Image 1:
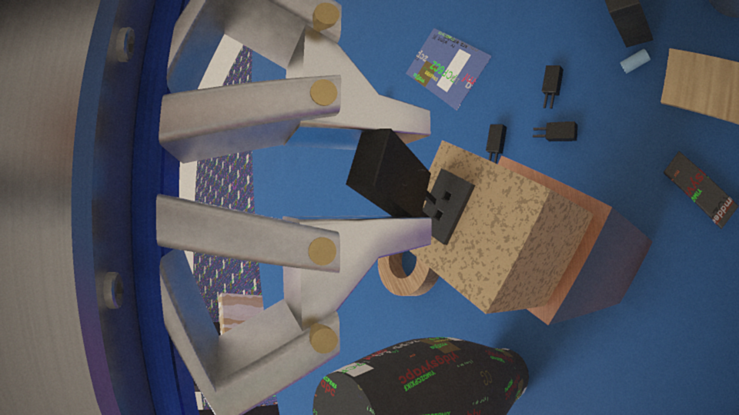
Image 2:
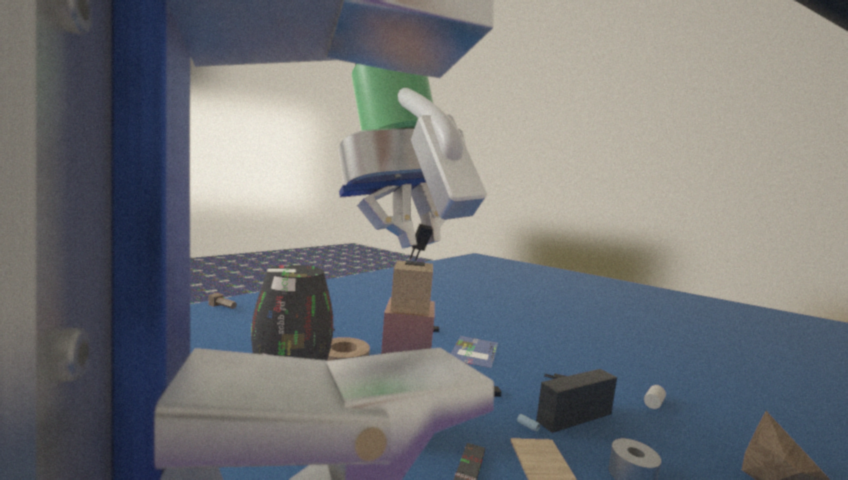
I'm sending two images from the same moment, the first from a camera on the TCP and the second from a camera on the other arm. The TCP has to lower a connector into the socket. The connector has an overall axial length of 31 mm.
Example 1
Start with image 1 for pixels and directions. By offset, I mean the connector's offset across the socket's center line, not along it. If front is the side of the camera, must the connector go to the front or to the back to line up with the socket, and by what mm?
To the front, 1.2 mm.
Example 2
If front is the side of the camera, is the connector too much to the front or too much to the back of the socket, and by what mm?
Too much to the back, 1.2 mm.
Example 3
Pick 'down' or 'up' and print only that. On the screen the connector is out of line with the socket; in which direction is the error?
down
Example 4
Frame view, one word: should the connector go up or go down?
up
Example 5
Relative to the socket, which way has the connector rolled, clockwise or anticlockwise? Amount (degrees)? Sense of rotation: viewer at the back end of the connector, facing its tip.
Anticlockwise, 23°
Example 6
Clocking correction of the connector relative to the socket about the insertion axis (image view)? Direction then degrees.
CW 23 deg
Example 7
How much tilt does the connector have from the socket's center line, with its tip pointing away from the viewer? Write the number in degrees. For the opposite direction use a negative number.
17
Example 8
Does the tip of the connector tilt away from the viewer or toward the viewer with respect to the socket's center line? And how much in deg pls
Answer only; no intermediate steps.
Away, 17°
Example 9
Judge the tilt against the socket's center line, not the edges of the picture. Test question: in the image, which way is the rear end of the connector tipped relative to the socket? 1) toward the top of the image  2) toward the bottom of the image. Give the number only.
1
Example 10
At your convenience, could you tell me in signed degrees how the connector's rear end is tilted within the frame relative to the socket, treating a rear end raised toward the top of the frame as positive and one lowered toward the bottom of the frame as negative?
+13°
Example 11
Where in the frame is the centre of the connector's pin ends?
(430, 211)
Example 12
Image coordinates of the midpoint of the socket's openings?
(442, 205)
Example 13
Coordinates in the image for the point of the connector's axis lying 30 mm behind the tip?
(371, 158)
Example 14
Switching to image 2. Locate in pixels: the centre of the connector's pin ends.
(412, 259)
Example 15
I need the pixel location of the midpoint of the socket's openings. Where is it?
(415, 262)
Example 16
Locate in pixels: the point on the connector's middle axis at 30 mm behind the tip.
(426, 227)
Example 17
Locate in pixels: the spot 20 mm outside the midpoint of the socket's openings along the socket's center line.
(417, 238)
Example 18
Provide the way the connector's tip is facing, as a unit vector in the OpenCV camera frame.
[-0.36, 0.86, 0.35]
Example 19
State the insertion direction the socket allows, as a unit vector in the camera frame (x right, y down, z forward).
[-0.09, 0.99, 0.13]
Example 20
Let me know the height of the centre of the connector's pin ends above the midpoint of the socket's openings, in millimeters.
2.2 mm
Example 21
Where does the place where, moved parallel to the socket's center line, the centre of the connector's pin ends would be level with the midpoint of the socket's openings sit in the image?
(412, 262)
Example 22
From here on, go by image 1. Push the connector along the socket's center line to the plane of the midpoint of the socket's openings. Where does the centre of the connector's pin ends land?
(436, 213)
